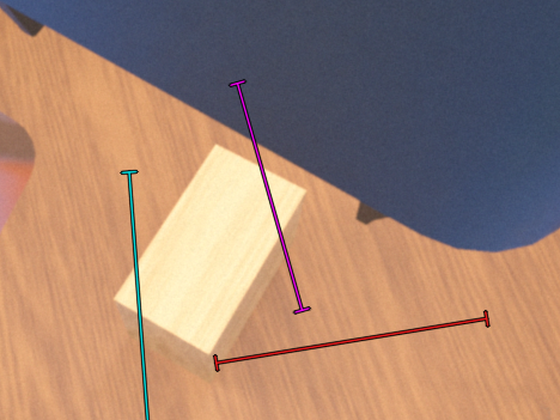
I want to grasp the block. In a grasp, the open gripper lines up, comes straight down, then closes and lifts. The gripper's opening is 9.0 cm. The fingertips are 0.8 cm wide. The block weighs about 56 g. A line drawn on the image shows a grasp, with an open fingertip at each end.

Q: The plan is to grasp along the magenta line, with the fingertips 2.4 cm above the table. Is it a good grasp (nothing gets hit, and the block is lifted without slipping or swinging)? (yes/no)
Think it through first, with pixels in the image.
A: Open fingertips: (237, 83) and (302, 310)
Way in: clear.
The fingers overlap it by 2.1 cm from their tips.
They meet a corner or a slope.
That's too steep for friction to hold.
Answer: no
